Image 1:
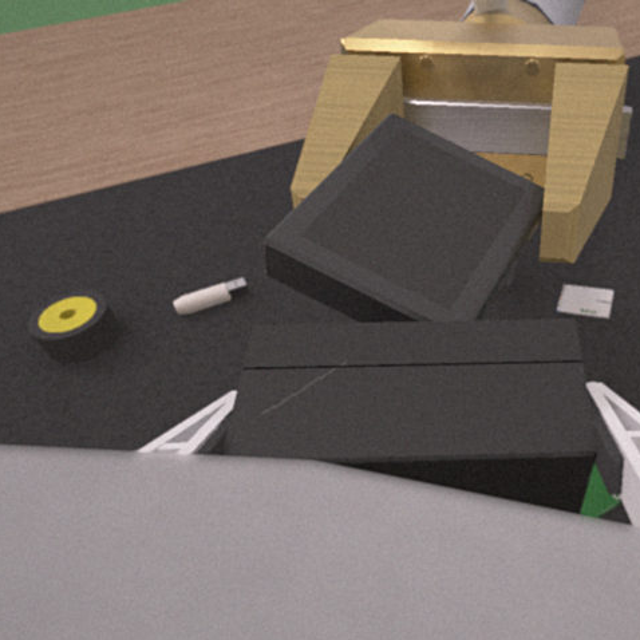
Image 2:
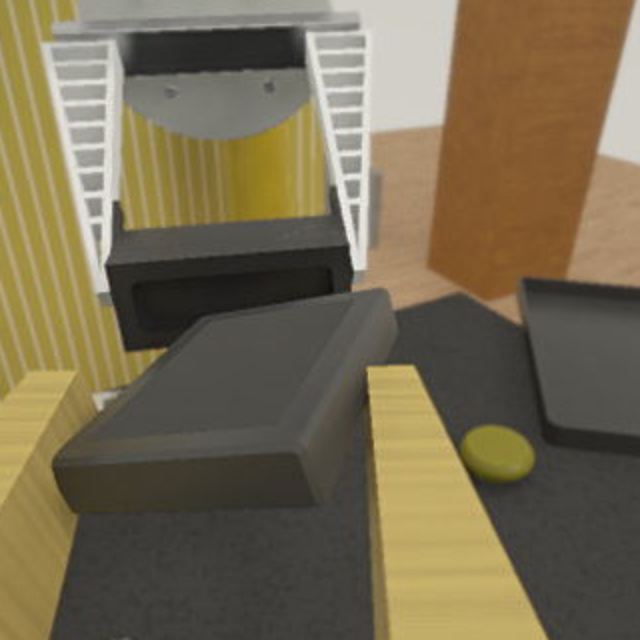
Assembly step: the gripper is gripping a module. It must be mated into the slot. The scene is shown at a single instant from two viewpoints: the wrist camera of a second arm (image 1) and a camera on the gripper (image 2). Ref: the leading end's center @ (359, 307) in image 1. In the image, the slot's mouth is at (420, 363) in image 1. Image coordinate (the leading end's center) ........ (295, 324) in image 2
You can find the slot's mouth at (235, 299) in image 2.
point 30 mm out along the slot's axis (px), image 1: (423, 256)
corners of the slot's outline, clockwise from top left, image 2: (128, 282), (332, 264), (334, 315), (139, 334)
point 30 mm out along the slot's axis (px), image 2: (238, 359)
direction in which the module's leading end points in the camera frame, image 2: [0.27, -0.50, 0.82]
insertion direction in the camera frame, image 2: [-0.16, -0.49, 0.86]
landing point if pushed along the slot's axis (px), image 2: (289, 297)
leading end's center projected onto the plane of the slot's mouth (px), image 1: (352, 366)
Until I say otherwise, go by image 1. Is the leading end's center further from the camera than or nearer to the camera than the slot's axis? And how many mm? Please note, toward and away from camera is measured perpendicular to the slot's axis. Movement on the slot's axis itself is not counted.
2.5 mm further
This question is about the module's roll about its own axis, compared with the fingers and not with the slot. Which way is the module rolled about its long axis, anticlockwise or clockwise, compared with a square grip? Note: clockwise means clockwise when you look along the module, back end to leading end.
anticlockwise
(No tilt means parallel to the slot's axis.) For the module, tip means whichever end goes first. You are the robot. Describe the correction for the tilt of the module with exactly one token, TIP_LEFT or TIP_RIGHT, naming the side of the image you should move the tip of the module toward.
TIP_RIGHT
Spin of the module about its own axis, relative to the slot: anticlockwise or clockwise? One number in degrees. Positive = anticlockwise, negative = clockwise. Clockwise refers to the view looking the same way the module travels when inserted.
+14
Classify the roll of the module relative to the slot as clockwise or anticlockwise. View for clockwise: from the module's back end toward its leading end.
anticlockwise
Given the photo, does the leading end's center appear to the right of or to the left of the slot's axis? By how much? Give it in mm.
12.2 mm left
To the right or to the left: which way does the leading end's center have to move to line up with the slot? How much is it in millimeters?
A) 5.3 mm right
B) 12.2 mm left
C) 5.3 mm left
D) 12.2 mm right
D
